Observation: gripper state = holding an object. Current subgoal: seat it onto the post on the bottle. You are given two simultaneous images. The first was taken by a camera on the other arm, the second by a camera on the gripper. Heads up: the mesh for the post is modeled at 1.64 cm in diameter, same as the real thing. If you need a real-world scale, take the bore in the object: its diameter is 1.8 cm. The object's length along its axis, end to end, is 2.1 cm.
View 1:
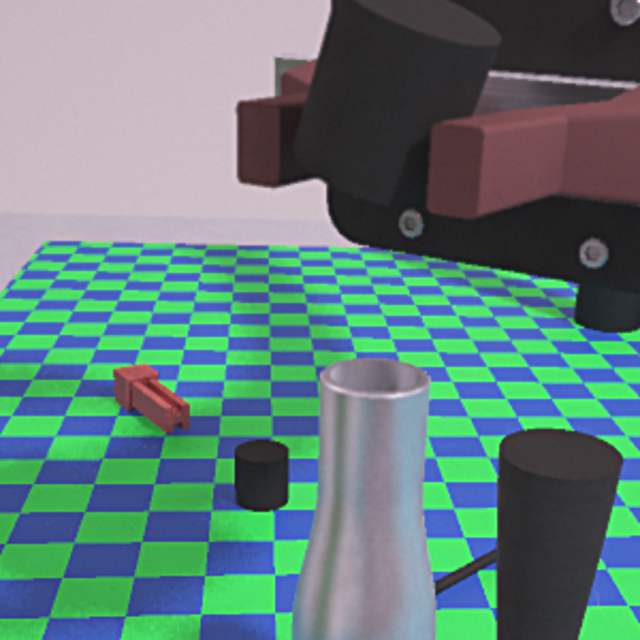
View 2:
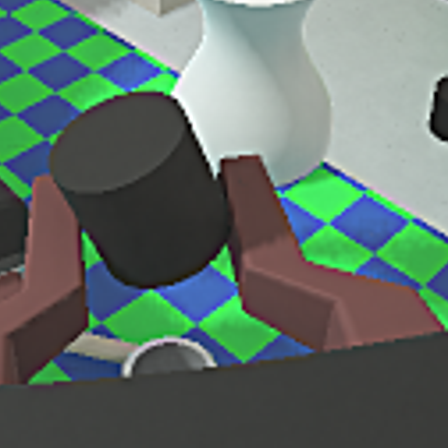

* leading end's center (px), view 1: (368, 171)
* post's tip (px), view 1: (375, 375)
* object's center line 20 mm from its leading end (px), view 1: (417, 19)
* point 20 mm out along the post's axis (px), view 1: (381, 241)
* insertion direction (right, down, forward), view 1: [-0.05, 0.91, 0.41]
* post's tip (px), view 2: (169, 373)
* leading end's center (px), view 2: (168, 237)
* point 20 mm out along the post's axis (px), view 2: (170, 301)
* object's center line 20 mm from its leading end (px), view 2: (119, 145)
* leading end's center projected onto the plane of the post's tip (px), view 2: (167, 353)
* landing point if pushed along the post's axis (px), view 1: (360, 383)
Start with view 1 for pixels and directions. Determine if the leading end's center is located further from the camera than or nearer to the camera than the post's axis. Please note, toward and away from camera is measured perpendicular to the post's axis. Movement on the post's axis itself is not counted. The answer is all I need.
nearer
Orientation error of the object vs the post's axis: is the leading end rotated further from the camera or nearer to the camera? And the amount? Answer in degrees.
further, 13 degrees
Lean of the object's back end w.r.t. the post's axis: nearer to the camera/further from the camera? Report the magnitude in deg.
nearer, 13 degrees
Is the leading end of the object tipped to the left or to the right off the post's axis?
left
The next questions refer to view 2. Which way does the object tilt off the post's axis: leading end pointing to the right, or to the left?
right
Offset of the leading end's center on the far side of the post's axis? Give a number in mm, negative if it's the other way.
4
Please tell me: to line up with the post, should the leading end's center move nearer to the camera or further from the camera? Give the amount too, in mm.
nearer, 4 mm
